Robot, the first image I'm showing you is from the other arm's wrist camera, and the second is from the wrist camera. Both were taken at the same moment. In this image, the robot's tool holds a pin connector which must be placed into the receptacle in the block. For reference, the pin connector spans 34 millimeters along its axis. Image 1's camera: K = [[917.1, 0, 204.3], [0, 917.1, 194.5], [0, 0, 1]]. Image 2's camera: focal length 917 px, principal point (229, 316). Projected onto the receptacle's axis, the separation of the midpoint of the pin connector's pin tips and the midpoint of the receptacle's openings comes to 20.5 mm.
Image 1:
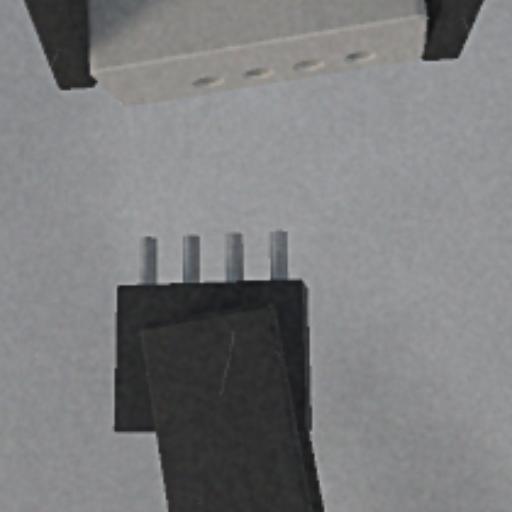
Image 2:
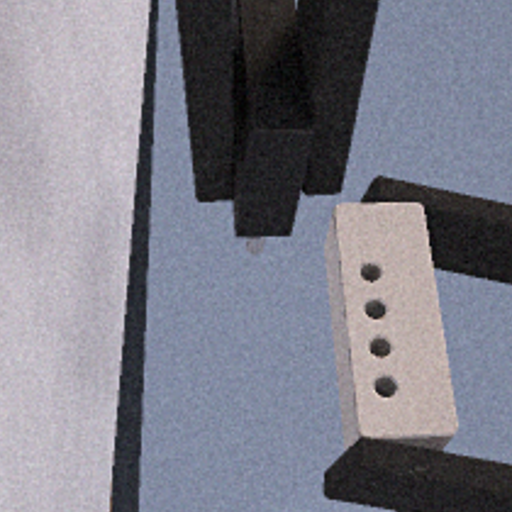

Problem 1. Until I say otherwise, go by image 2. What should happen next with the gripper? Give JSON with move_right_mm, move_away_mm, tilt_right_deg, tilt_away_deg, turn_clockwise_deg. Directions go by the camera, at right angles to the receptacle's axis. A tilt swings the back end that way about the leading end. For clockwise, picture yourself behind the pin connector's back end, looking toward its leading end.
{"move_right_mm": 28.4, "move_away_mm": -10.8, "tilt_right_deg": -2, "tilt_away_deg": -6, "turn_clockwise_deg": 1}

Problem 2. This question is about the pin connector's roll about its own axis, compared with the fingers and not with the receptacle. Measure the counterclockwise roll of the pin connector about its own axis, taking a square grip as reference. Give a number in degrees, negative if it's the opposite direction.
0.4
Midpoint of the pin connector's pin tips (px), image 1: (212, 235)
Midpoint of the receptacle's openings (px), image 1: (283, 69)
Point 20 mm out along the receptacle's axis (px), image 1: (299, 193)
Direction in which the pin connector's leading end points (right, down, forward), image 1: [0.00, -0.97, 0.25]
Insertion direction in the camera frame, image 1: [-0.10, -0.97, 0.21]
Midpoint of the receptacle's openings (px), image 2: (377, 327)
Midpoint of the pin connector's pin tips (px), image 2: (249, 191)
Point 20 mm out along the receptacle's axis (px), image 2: (397, 279)
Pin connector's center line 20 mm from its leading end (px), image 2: (261, 113)
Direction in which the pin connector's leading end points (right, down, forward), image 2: [-0.08, 0.50, 0.86]
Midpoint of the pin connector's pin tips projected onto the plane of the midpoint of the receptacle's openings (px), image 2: (245, 248)
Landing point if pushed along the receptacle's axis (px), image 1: (201, 127)

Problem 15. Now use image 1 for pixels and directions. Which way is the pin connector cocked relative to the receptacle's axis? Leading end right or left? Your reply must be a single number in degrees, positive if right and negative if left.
5.5

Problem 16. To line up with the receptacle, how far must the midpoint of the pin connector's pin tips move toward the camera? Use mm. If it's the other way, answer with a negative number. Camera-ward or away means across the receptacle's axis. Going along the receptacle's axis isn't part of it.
26.5

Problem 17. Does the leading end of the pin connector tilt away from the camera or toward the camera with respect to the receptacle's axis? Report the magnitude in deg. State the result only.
2.8° away

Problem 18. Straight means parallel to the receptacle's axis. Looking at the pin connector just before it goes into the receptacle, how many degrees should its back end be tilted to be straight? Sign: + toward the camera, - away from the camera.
-2.8°
